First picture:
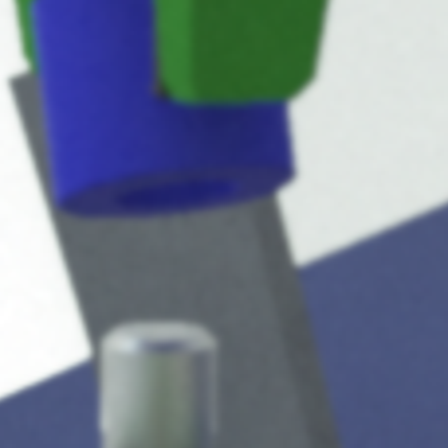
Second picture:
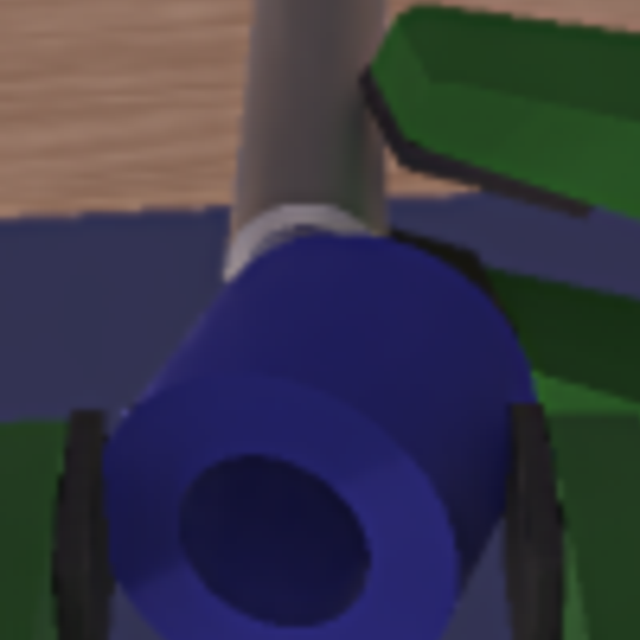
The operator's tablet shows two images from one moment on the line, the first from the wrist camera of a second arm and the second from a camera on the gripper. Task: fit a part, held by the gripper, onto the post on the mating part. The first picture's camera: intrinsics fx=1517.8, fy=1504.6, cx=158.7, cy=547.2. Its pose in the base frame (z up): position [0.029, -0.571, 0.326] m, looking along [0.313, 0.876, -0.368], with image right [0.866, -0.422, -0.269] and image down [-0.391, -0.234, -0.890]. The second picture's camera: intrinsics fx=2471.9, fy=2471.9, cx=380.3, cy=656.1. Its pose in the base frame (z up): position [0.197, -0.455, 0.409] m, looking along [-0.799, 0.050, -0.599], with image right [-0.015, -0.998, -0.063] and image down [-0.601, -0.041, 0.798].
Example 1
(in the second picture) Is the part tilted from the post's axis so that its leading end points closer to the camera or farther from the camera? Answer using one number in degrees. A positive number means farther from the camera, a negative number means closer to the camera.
0.0

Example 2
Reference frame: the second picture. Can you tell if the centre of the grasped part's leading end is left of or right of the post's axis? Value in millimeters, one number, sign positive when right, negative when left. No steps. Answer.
+4.2

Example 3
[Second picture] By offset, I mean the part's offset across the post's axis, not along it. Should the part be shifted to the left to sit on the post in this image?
Yes

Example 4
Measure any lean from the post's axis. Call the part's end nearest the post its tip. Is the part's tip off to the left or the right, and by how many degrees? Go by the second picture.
The right, 17.6°

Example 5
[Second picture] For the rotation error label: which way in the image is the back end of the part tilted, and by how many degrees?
Left, 17.6°
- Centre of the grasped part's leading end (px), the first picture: (177, 194)
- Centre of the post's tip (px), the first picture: (159, 331)
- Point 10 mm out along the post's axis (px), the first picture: (159, 224)
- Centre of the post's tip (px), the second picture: (306, 284)
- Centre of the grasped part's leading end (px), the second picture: (368, 390)
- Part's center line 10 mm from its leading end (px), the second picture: (316, 474)
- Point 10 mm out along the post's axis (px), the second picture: (302, 362)
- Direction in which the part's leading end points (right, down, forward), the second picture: [0.30, -0.57, 0.76]
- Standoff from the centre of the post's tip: 13.1 mm
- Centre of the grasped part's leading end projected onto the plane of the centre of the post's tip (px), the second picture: (369, 286)
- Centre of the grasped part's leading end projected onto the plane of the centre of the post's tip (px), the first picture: (176, 339)

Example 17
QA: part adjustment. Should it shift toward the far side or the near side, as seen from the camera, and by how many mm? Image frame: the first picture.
Far side, 3.8 mm
